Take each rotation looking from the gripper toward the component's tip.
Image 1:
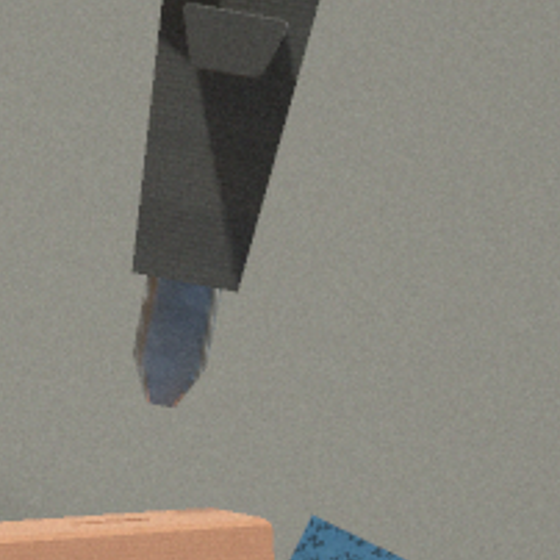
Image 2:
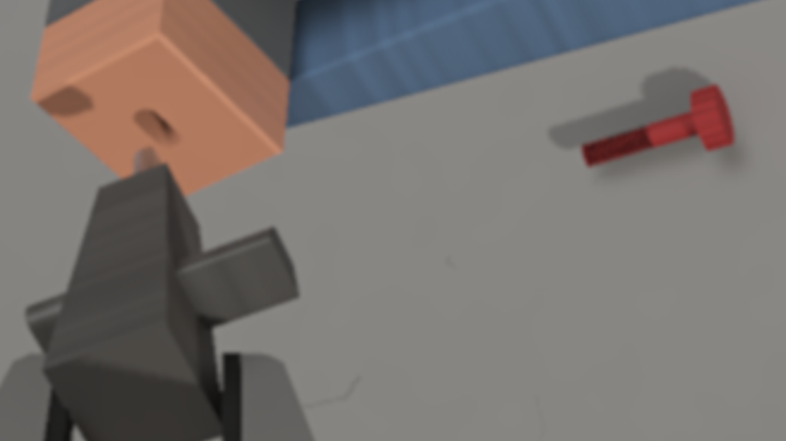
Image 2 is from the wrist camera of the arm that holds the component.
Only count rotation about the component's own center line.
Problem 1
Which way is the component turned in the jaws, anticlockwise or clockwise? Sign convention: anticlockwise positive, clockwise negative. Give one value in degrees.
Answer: 23.6
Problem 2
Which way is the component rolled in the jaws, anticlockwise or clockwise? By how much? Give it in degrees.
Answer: Anticlockwise, 23.6 degrees
